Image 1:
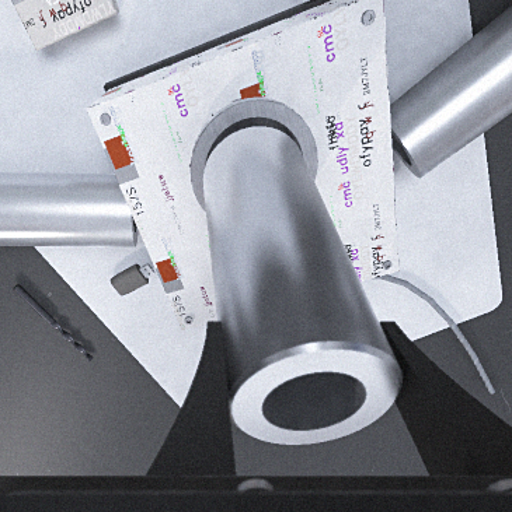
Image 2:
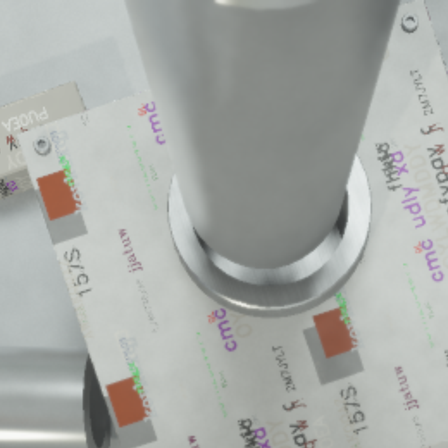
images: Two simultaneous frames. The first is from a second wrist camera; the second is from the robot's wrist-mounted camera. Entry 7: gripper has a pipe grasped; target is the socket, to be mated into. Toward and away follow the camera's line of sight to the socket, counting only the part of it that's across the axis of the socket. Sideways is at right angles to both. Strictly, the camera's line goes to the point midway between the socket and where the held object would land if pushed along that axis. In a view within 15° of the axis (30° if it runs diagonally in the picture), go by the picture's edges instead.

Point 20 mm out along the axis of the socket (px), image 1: [259, 187]
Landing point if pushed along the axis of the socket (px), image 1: [250, 171]
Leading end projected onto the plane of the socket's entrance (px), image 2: [264, 205]
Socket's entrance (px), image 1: [253, 171]
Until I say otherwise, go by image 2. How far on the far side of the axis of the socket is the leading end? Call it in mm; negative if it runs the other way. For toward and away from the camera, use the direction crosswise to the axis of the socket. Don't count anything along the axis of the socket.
0.2
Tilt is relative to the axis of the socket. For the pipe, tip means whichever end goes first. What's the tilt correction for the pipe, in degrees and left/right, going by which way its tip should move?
1.5° right
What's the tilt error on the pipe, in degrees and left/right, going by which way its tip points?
1.5° left
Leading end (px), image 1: [253, 179]
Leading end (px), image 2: [262, 181]
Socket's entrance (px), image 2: [269, 206]
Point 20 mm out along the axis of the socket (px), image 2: [266, 155]
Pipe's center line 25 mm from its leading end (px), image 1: [263, 215]
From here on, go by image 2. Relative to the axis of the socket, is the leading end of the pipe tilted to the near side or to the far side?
Far side
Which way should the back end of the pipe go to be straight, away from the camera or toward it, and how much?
Away from the camera, 11.0 degrees.
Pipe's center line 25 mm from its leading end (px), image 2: [262, 132]
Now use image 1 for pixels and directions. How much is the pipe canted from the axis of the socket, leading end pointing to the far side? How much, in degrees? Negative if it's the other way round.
-10.8
